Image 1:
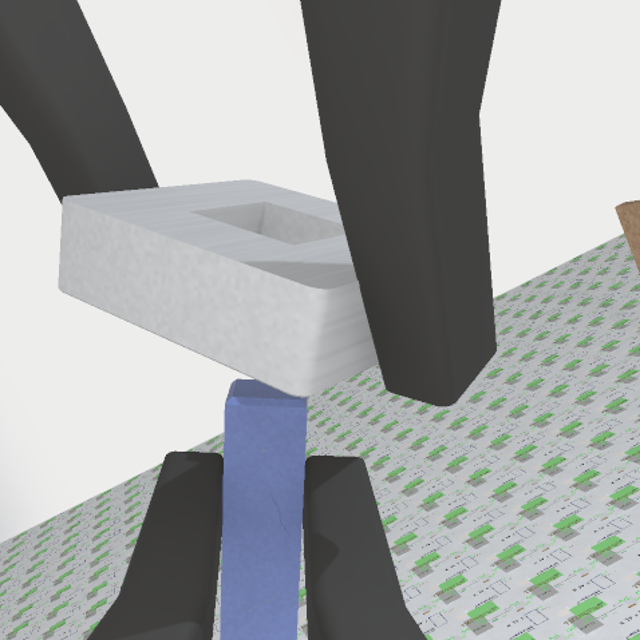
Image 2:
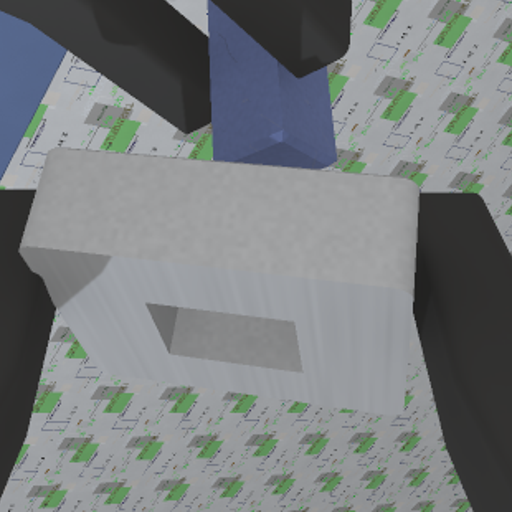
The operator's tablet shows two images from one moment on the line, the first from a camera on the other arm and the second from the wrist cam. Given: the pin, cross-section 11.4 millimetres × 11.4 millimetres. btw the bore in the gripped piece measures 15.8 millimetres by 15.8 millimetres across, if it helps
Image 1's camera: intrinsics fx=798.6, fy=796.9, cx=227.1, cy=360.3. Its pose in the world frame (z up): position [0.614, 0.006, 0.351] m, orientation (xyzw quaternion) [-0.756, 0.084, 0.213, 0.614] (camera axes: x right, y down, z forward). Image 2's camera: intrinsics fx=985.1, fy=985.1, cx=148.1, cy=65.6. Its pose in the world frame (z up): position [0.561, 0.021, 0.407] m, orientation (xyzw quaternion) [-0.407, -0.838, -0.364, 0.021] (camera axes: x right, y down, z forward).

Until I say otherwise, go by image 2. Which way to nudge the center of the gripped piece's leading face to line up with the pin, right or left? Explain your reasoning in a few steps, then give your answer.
Leading end at (242, 242), pin at (275, 166)
Gap along the axis ≈ 13.2 mm
Pushed straight on, it lands at (237, 142)
Its miss has a component of 36.8 px left
Scale that way ≈ 7.96 px/mm
Offset = 36.8 / 7.96 = 4.6 mm
=> Right
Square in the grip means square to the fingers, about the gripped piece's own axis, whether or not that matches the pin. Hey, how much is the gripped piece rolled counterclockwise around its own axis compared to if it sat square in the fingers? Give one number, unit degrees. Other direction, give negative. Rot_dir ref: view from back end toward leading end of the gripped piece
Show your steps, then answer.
Across its leading end, its midline runs from (85, 226) to (413, 261)
Square in the fingers, that would run from (82, 218) to (411, 269)
So it's rolled about 6° counterclockwise
=> +6
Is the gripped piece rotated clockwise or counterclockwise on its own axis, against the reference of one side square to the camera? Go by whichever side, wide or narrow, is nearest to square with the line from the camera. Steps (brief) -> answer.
Across its leading end, its midline runs from (85, 226) to (413, 261)
Square to the camera, that would run from (81, 213) to (410, 273)
So it's rolled about 10° counterclockwise
=> Counterclockwise
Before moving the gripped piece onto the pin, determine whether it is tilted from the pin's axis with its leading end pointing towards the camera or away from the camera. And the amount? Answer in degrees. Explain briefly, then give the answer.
If it were straight, the gripped piece would be seen about 68° from end-on
It's seen about 66° from end-on
Its back end leans 68 - 66 = 2° towards the camera, so its leading end points away from the camera
=> Away, 2 deg
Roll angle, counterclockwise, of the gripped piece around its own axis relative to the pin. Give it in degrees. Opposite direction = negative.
-34
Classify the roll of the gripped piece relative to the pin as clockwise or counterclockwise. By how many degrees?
Clockwise, 34 deg
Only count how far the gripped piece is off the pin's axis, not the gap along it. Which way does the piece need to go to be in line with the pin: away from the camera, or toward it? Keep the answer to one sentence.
It needs to go away from the camera.
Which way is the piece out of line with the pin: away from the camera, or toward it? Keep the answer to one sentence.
It is out of line toward the camera.
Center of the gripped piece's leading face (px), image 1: (264, 308)
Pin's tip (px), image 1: (267, 388)
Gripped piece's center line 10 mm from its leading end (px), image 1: (276, 233)
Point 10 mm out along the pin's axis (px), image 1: (270, 320)
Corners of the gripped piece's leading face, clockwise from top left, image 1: (51, 288), (241, 250), (462, 326), (302, 402)
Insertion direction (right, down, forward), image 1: [-0.02, 0.97, 0.24]
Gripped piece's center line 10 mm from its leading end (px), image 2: (229, 325)
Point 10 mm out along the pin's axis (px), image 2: (281, 238)
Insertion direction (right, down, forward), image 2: [0.00, -0.84, 0.54]
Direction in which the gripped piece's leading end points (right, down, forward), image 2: [0.20, -0.81, 0.55]
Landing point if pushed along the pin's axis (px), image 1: (261, 405)
